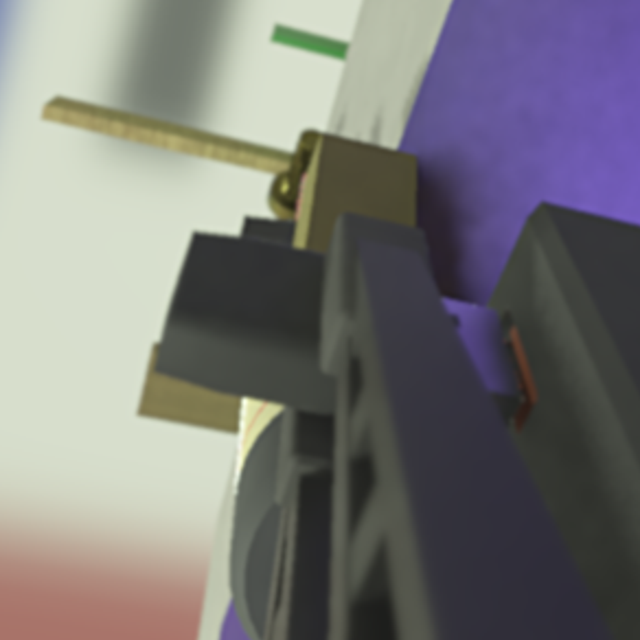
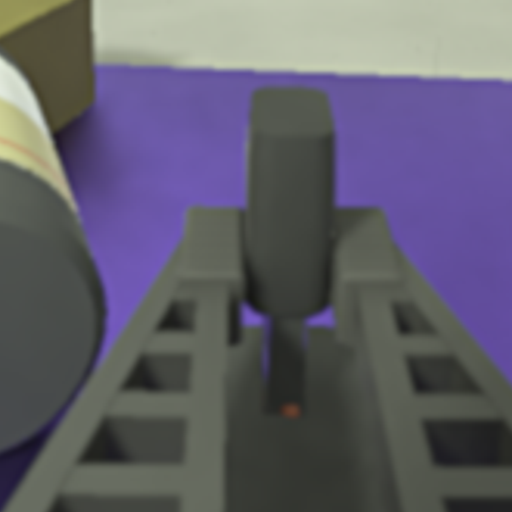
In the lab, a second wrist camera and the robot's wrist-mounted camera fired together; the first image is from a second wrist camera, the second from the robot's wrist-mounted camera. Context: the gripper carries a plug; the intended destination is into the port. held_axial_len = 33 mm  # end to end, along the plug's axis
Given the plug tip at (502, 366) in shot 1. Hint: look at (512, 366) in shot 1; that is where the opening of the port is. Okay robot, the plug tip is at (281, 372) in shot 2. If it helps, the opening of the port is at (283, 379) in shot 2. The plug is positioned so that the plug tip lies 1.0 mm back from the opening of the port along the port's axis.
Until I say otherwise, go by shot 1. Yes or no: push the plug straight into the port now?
Yes. It's lined up and straight, so guide it straight in.
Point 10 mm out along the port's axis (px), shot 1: (416, 346)
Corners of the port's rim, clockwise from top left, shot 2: (260, 346), (301, 347), (308, 416), (262, 415)
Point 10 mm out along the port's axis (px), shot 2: (285, 305)
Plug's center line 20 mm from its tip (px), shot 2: (287, 218)
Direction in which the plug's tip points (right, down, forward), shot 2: [-0.02, 0.94, 0.34]
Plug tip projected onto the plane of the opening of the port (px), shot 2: (281, 380)
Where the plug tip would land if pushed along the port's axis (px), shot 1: (511, 368)
